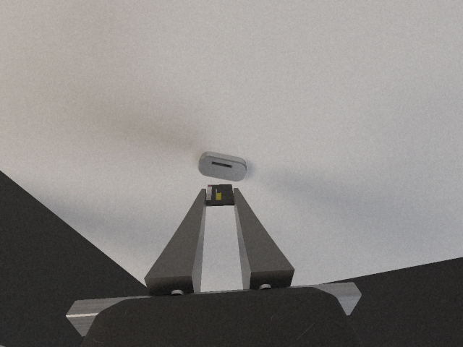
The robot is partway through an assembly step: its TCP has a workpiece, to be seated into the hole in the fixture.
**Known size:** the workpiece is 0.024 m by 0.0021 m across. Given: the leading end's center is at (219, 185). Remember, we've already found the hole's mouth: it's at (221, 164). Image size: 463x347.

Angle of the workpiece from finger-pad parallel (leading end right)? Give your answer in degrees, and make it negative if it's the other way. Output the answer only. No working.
0
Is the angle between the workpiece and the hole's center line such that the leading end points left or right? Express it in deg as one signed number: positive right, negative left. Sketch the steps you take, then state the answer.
Leading end at (219, 185)
30 mm back along its center line: (220, 203)
If it were straight, that would be at (217, 205)
The difference has a component of 2.5 px right
At about 1.19 px/mm, that's 2.5 / 1.19 = 2.1 mm
Its rear end leans asin(2.1 / 30) = 4° that way, so its leading end points left
Final answer: -4
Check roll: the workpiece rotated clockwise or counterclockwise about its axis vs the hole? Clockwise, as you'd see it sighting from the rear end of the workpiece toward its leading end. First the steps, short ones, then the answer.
Across its leading end, its midline runs from (207, 185) to (231, 185)
Matched to the hole, that would run from (207, 183) to (231, 187)
So it's rolled about 12° counterclockwise
Final answer: Counterclockwise
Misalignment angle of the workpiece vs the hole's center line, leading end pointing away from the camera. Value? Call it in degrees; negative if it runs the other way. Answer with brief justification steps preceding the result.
If it were straight, the workpiece would be seen about 35° from end-on
It's seen about 31° from end-on
Its rear end leans 35 - 31 = 4° closer to the camera, so its leading end points farther from the camera
Final answer: 4
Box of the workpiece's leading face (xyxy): [207, 184, 231, 186]
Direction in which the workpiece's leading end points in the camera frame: [-0.07, -0.45, 0.89]
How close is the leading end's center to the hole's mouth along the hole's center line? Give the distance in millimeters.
Can't tell exactly from this far: about 29 to 51 mm. A closer look would settle it.
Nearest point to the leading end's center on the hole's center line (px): (219, 185)
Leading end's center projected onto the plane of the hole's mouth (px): (222, 164)
